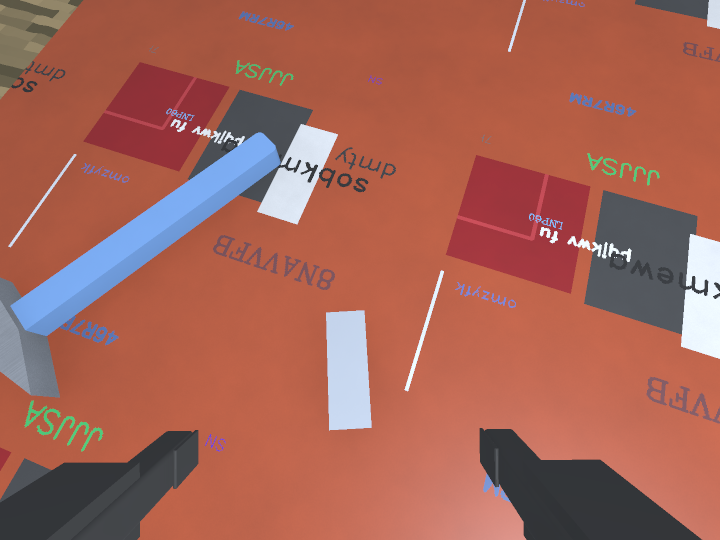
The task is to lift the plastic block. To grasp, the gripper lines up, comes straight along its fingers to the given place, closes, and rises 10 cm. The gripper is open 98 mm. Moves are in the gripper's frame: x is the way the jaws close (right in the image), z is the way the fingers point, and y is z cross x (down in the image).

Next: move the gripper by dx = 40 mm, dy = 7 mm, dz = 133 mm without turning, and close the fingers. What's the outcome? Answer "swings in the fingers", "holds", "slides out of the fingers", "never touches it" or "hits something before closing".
hits something before closing
